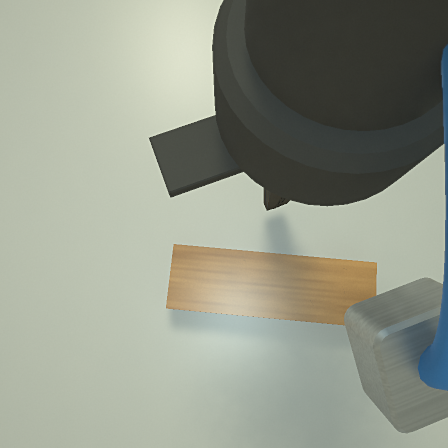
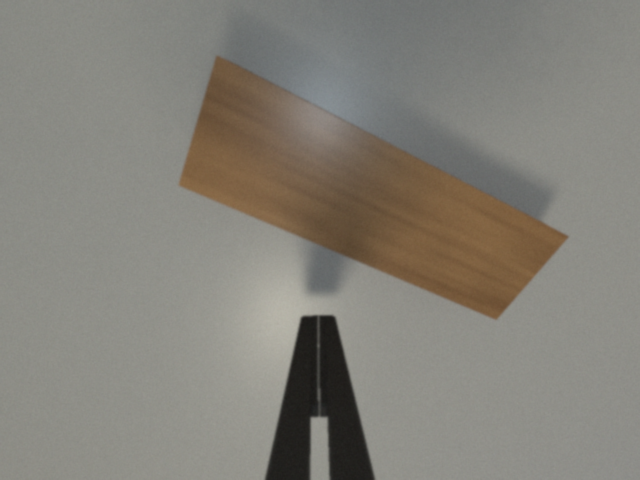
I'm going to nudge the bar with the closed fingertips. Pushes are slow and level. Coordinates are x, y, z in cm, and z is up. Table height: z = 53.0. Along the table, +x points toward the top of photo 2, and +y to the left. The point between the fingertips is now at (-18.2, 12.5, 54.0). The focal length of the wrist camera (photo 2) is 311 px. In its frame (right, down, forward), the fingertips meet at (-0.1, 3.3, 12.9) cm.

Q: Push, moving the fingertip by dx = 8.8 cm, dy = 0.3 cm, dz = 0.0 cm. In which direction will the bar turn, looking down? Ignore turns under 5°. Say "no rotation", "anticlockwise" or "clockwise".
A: clockwise

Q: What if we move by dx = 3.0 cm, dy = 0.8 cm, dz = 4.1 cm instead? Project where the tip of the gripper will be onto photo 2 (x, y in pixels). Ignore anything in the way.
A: (289, 327)

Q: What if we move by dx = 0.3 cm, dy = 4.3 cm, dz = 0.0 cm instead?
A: (213, 314)
